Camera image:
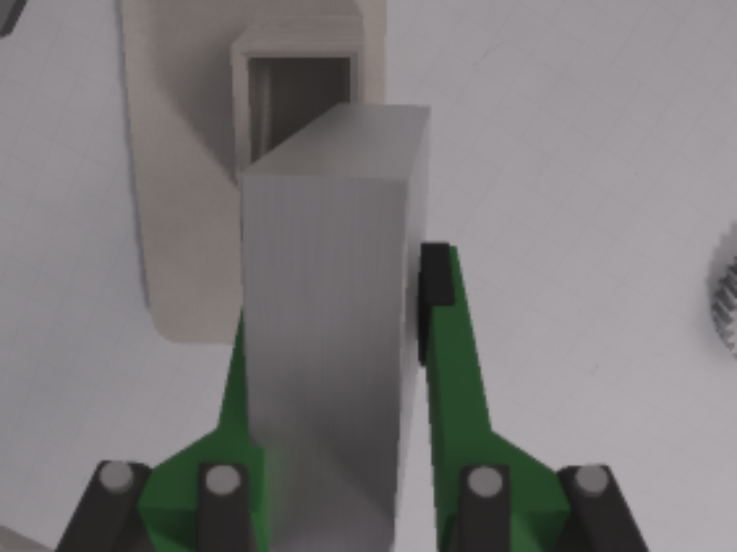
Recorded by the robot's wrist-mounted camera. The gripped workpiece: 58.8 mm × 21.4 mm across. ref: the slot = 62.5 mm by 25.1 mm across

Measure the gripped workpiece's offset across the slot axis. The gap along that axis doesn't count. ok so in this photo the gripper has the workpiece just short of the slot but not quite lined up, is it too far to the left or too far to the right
too far to the right
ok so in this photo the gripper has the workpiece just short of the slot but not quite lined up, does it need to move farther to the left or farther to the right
farther to the left
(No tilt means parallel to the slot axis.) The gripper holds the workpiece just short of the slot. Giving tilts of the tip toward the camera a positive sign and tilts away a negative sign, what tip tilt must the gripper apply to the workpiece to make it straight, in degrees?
+8°
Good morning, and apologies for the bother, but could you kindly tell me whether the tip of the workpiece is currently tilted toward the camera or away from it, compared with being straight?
Away
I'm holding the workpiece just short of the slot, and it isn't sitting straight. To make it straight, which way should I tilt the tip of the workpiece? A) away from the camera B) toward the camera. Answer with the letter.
B
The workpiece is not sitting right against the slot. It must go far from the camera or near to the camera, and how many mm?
Near to the camera, by 5.7 mm.
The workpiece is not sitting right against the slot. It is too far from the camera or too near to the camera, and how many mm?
Too far from the camera, by 5.7 mm.
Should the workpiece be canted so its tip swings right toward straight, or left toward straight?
Left
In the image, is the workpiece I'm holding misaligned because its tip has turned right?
Yes
